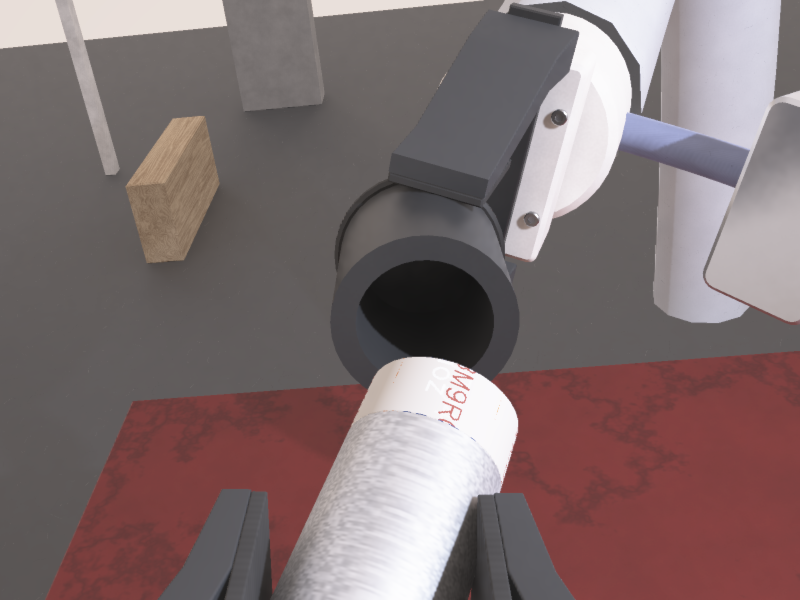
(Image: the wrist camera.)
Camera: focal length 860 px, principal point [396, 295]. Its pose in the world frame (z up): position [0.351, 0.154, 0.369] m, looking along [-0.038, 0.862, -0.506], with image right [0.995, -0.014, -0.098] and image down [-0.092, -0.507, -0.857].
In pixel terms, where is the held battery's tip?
[443, 408]
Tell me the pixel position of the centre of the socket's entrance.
[424, 324]
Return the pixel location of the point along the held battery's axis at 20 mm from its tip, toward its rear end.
[406, 506]
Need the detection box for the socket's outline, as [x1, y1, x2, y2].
[355, 260, 493, 384]
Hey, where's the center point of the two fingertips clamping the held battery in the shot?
[372, 550]
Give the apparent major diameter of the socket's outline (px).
138 px
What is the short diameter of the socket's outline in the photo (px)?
124 px
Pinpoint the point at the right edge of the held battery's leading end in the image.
[518, 424]
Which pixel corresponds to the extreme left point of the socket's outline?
[356, 330]
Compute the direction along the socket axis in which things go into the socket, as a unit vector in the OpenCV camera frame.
[0.00, -0.40, 0.92]
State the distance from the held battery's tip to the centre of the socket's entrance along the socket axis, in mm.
24 mm
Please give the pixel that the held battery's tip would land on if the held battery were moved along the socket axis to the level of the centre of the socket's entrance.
[437, 345]
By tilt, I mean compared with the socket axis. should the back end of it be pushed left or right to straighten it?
right
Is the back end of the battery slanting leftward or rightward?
It slants leftward.
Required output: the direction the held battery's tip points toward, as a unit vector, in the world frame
[0.36, 0.91, 0.20]
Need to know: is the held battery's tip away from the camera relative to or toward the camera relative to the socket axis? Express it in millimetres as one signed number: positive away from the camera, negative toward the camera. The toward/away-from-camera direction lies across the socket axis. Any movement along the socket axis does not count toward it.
5
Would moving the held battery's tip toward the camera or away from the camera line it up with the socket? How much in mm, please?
toward, 5 mm
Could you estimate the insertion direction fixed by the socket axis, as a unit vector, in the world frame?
[0.00, 0.99, -0.12]
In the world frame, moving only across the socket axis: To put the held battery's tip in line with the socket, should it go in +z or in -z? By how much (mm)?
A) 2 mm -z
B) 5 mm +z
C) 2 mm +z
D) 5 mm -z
B
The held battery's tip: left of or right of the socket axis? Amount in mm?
right, 2 mm
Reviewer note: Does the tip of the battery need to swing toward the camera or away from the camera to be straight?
The tip needs to swing 20° away from the camera.
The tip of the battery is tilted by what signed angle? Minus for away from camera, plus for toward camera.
+20°
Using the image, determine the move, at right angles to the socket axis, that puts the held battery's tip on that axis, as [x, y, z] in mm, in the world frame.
[-2.0, 0.6, 4.7]
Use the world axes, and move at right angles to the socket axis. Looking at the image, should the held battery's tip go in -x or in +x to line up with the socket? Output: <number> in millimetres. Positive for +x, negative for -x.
-2
